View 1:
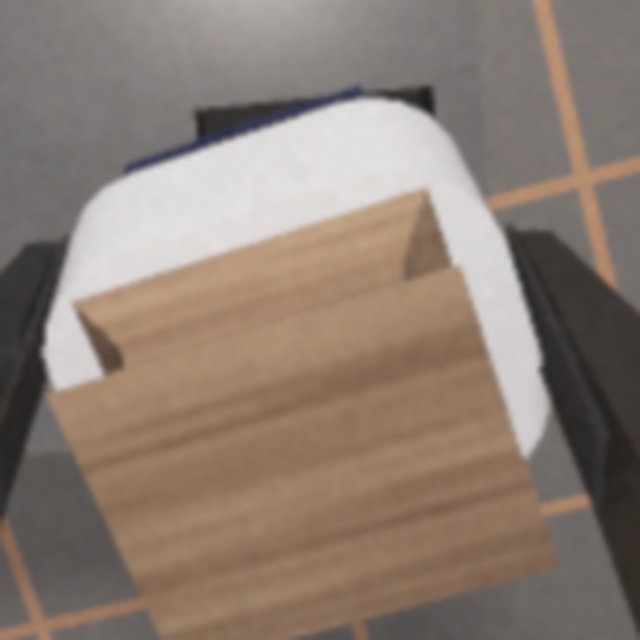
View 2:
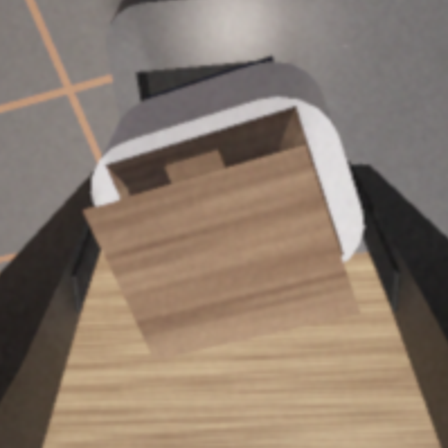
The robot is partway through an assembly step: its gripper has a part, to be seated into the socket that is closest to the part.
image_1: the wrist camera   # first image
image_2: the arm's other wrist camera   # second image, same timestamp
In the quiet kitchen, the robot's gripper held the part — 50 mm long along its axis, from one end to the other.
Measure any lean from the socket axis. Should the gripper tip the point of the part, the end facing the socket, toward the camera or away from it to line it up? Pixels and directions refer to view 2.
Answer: Toward the camera
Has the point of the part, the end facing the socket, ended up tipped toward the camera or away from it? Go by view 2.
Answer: Away from it
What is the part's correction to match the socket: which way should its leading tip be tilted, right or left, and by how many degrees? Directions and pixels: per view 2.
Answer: Left, 2 degrees
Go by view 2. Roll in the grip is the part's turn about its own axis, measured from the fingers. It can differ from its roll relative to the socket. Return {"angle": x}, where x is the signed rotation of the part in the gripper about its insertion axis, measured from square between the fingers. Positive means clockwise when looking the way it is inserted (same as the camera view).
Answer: {"angle": -17}
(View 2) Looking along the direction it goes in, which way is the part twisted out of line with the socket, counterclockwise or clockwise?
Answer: It's twisted 14° counterclockwise out of line.
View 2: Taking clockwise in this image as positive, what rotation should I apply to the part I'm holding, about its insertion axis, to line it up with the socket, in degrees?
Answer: +14°
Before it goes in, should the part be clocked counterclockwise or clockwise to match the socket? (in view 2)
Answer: clockwise
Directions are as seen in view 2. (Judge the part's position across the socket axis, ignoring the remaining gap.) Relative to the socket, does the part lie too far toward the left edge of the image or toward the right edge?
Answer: It lies too far toward the right edge.
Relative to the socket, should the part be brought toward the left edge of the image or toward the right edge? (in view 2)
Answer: It should be brought toward the left edge.
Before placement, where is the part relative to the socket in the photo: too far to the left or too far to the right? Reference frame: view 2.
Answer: It's too far to the right.
